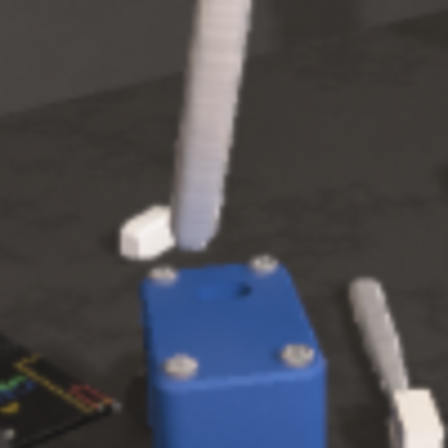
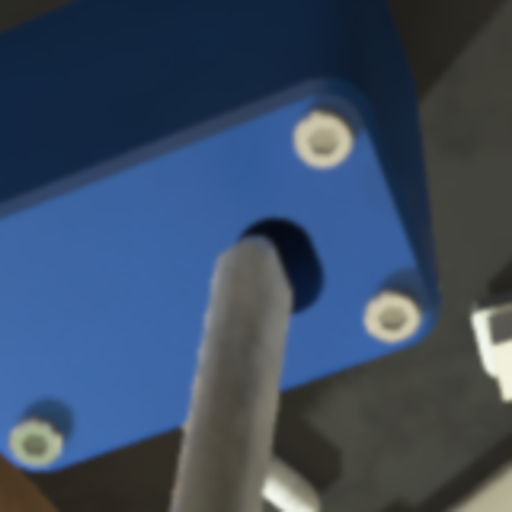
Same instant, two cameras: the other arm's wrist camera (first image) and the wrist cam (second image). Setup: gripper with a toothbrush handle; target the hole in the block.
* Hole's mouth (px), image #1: (224, 291)
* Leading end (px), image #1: (189, 244)
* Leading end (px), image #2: (257, 259)
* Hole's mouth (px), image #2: (280, 267)
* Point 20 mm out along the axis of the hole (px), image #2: (278, 356)
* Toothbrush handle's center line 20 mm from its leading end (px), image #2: (236, 391)
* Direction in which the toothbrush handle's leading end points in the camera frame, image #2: [0.13, -0.79, 0.60]
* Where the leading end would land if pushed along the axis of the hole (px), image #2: (259, 213)
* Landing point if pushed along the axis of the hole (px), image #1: (192, 294)

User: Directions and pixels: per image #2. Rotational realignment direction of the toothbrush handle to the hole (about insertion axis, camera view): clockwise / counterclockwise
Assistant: counterclockwise

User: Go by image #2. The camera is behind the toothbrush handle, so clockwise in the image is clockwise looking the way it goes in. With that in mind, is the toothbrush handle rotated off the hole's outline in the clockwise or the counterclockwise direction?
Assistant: It's rotated off in the clockwise direction.

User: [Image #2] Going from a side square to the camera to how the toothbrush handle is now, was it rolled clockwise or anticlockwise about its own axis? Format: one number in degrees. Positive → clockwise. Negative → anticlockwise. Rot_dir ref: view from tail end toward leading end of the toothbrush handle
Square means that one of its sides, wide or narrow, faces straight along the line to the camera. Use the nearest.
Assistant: -25.2

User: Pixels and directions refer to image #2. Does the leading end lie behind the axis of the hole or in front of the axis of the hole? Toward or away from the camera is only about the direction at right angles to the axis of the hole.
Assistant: In front

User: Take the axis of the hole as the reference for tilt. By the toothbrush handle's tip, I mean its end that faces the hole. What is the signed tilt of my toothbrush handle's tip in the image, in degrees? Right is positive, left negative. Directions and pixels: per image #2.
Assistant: 4.5°

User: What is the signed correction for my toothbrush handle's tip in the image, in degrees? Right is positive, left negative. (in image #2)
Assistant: -4.5°

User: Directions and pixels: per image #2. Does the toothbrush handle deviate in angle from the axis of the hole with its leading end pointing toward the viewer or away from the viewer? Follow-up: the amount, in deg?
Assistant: 12.6° toward

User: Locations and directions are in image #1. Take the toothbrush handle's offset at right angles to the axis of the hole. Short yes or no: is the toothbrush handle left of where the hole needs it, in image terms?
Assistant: Yes
